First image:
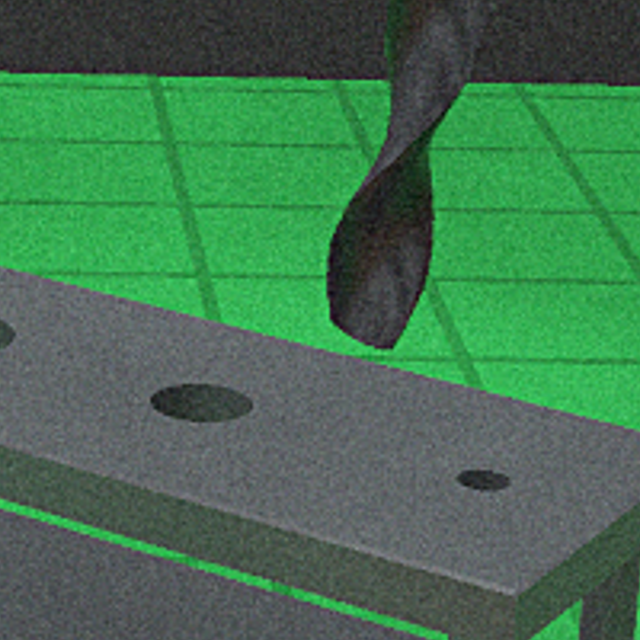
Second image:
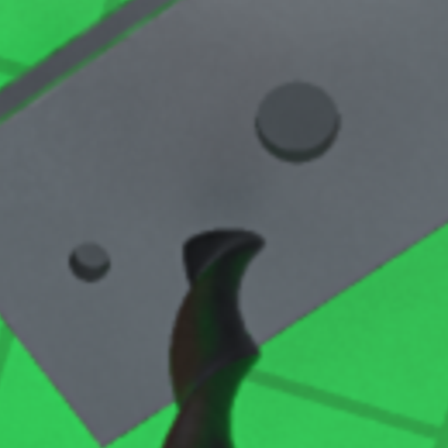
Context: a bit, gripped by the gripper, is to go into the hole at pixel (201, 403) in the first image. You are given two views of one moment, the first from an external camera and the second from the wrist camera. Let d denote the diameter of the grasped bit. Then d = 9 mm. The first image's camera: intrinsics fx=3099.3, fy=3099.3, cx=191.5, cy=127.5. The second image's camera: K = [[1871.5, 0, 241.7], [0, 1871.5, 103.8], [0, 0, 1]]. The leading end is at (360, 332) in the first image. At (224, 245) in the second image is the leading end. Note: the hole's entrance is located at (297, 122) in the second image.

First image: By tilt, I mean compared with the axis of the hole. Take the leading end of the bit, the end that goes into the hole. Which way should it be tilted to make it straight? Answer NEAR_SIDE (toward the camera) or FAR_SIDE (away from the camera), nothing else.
FAR_SIDE
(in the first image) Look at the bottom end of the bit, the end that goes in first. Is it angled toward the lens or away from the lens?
toward
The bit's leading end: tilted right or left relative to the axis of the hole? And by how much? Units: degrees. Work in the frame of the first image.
10° left
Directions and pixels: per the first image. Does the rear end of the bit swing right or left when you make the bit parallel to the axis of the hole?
Left
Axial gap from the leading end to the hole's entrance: 0.0083 m
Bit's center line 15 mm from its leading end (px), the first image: (401, 170)
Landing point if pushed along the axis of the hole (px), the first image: (355, 421)
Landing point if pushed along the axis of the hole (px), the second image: (225, 222)
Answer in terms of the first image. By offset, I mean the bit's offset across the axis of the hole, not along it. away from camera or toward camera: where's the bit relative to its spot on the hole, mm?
toward camera, 2.2 mm
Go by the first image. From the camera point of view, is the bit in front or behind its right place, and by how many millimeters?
In front, 2.2 mm
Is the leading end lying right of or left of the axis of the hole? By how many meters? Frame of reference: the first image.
0.0137 m right
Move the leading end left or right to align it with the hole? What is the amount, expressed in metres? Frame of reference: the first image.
0.0137 m left
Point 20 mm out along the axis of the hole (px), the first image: (212, 189)
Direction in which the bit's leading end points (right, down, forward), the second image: [0.03, -0.41, 0.91]
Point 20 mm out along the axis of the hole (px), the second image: (301, 172)
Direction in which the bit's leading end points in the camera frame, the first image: [-0.22, 0.95, 0.23]
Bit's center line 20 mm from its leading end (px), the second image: (216, 344)
